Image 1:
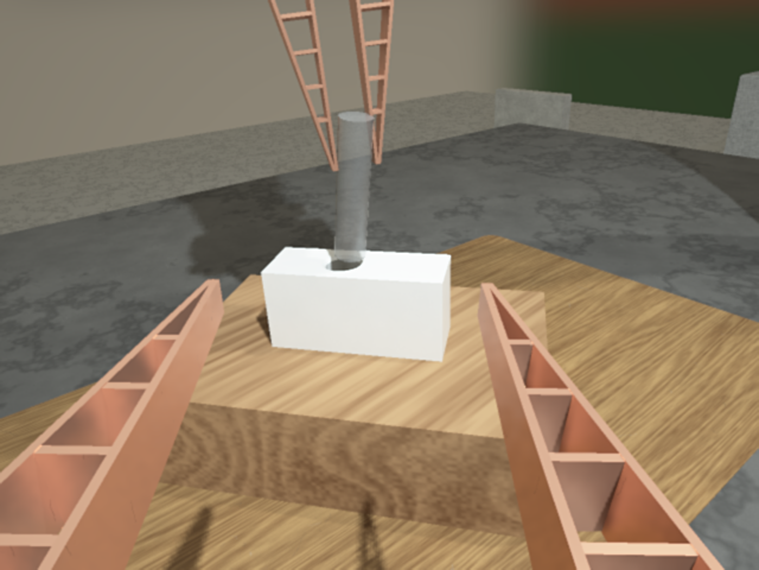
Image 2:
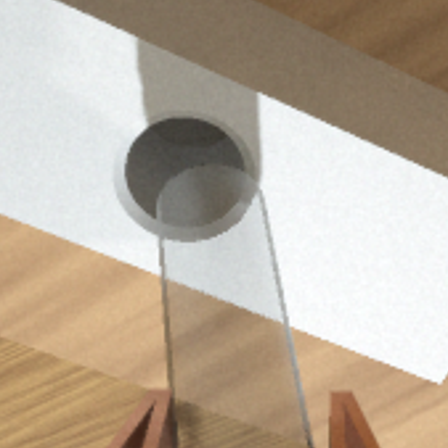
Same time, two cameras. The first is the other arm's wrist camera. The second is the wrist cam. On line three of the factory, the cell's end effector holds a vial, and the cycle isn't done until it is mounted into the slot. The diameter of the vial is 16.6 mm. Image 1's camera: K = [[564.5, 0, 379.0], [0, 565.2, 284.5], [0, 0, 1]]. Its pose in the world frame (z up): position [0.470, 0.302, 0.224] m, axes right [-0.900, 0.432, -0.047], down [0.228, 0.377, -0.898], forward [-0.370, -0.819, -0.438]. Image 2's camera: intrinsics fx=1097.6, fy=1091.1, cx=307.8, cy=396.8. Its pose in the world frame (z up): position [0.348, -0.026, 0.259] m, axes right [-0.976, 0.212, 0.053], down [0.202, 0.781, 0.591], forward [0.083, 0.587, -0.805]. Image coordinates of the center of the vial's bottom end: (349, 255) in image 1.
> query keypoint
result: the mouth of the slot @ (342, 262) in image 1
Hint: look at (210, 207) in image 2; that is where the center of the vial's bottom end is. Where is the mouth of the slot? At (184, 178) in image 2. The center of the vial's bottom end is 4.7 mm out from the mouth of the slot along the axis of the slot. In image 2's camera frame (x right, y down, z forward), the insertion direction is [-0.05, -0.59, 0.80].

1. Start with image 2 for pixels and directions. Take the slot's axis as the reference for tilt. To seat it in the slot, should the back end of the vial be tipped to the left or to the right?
left

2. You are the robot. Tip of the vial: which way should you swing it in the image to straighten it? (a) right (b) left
a

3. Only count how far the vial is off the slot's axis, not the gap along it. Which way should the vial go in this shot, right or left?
It should go left.

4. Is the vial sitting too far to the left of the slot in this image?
No

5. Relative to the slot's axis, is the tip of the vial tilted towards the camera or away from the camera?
Towards

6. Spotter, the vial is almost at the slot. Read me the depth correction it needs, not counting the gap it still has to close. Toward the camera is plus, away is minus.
+2.1 mm
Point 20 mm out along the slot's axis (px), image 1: (339, 227)
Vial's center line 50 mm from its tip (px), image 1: (353, 164)
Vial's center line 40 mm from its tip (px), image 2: (234, 385)
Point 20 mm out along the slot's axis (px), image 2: (179, 240)
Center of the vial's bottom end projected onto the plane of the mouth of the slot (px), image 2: (211, 193)
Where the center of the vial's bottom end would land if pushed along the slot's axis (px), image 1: (350, 263)

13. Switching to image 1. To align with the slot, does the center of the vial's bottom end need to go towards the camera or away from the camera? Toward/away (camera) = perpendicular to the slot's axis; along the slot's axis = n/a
Away

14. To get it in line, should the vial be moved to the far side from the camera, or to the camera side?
To the far side from the camera, 2.0 mm.
